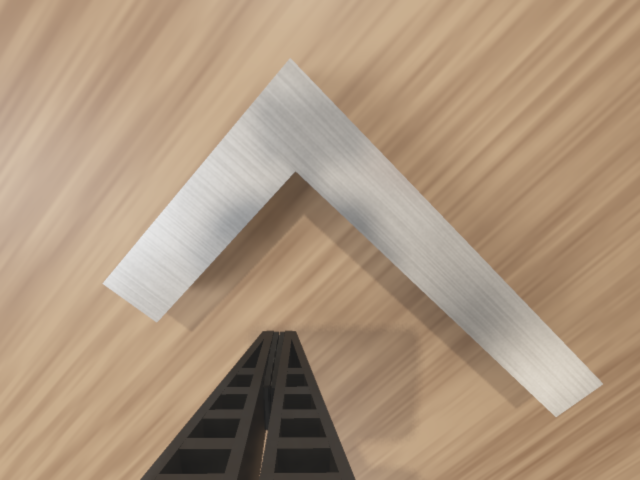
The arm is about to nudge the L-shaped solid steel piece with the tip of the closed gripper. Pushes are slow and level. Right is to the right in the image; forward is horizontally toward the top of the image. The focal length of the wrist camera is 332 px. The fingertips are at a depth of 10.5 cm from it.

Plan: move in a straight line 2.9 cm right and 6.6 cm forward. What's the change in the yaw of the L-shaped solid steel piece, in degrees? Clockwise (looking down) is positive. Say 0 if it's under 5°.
19
